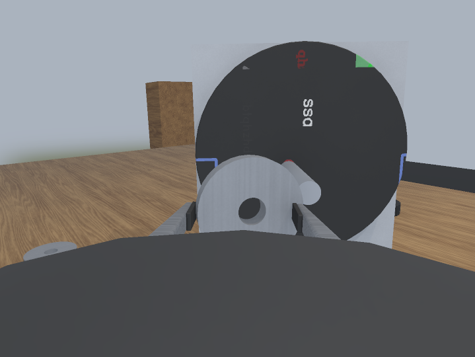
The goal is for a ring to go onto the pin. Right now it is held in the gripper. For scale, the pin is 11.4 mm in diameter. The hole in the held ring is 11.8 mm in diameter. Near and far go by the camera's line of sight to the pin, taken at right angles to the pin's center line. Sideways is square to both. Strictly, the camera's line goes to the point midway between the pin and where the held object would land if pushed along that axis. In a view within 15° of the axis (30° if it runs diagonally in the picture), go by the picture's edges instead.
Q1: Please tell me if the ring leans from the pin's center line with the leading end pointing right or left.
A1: left
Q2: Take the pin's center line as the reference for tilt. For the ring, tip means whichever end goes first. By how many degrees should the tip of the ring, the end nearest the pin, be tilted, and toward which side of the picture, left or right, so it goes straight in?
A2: 10.6° to the right
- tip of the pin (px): (308, 193)
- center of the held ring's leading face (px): (247, 206)
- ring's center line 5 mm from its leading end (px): (250, 209)
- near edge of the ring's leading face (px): (223, 161)
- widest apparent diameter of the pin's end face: 25 px
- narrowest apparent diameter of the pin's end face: 23 px
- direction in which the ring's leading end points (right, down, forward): [-0.22, -0.17, 0.96]
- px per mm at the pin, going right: 2.2
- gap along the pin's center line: 7.6 mm
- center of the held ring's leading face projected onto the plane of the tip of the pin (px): (246, 201)
